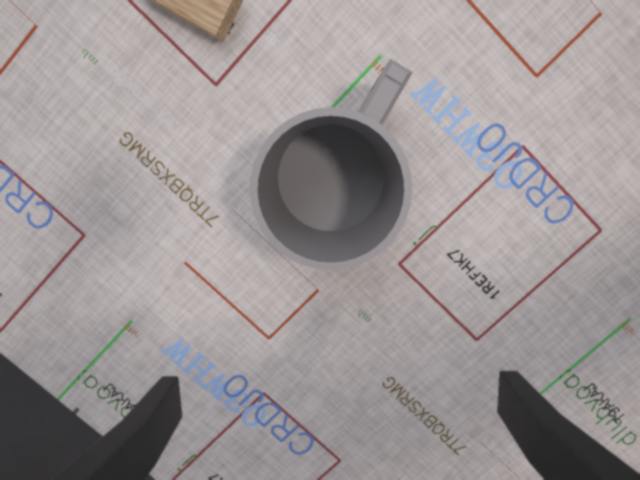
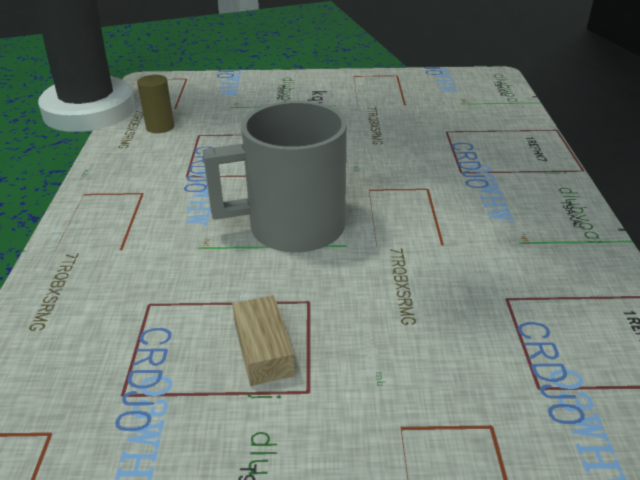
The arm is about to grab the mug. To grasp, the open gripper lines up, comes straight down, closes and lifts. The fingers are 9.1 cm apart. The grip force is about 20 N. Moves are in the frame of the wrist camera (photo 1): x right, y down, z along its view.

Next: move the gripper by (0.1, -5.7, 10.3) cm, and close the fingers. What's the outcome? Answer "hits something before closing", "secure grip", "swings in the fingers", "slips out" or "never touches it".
secure grip

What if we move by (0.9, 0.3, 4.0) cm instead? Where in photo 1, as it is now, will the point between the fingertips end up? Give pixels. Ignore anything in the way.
(356, 367)

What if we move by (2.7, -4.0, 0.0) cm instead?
(432, 254)
